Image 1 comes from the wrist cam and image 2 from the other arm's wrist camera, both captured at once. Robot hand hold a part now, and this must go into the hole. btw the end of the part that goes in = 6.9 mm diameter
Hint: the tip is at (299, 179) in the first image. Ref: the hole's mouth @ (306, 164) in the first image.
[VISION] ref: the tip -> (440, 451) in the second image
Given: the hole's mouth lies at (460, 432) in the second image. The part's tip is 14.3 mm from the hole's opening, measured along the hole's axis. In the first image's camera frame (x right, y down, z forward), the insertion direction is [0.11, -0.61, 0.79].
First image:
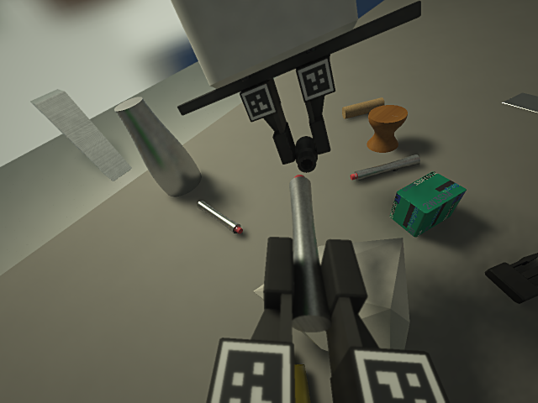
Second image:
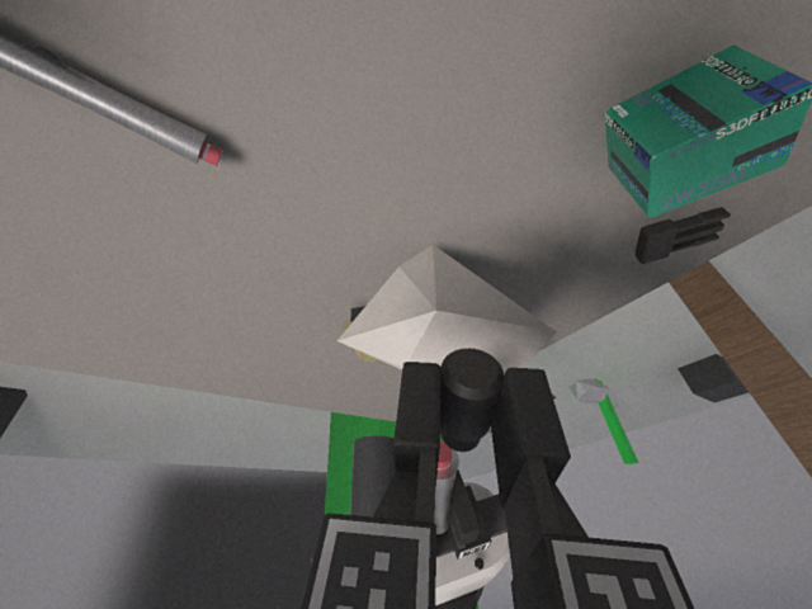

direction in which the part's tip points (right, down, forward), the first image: [0.06, -0.63, 0.77]
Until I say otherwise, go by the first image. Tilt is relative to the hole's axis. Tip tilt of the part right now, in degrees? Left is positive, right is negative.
+2°
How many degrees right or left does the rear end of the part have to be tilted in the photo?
2° left.
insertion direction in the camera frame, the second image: [-0.02, -0.74, -0.67]
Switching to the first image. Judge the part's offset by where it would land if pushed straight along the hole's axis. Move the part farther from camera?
No
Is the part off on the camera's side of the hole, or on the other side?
the other side
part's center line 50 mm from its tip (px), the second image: (438, 500)
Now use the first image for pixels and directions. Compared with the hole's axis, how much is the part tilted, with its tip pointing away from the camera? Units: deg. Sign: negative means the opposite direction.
-2
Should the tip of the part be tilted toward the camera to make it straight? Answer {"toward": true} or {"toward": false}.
{"toward": false}
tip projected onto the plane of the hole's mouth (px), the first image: (299, 167)
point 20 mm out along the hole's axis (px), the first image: (307, 182)
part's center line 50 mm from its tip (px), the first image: (305, 249)
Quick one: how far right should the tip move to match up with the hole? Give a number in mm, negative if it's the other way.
+4.6
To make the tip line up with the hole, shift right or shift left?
right
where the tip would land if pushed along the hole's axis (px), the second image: (443, 429)
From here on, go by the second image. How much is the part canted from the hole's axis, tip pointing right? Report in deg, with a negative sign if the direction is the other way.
-1
